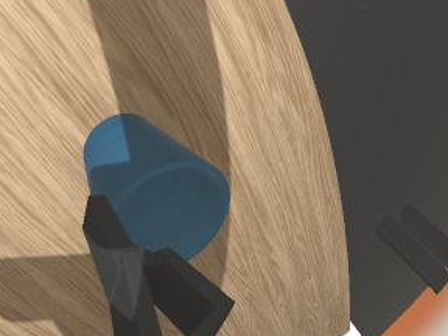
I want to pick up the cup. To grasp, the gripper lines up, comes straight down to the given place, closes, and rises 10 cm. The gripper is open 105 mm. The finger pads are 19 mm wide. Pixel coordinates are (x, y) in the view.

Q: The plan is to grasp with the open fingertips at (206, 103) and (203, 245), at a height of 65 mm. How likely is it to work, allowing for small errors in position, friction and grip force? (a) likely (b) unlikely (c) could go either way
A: b
